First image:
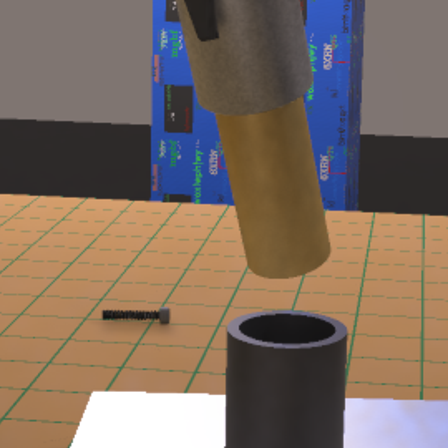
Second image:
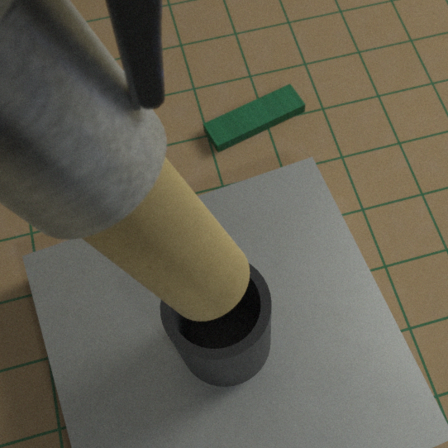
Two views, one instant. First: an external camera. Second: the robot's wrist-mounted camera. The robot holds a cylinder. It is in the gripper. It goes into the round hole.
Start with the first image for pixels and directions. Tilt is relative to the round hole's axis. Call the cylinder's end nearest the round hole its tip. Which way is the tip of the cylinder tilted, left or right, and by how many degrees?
Right, 11 degrees
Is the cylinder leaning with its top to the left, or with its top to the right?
Top to the left
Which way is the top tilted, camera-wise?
Toward the camera.
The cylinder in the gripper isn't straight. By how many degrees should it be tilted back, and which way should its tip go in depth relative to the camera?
17°, tip toward the camera
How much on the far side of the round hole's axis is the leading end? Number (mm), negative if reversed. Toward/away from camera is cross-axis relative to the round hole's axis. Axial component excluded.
-0.1
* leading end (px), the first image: [288, 255]
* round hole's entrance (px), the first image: [287, 328]
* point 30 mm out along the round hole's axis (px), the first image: [289, 231]
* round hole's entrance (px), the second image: [216, 304]
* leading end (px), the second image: [208, 279]
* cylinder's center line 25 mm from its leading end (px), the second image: [166, 239]
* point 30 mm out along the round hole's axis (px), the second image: [206, 270]
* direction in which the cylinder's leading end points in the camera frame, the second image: [0.32, 0.42, 0.85]
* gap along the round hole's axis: 22.8 mm
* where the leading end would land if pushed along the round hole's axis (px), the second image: [215, 304]
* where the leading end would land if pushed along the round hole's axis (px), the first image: [286, 328]
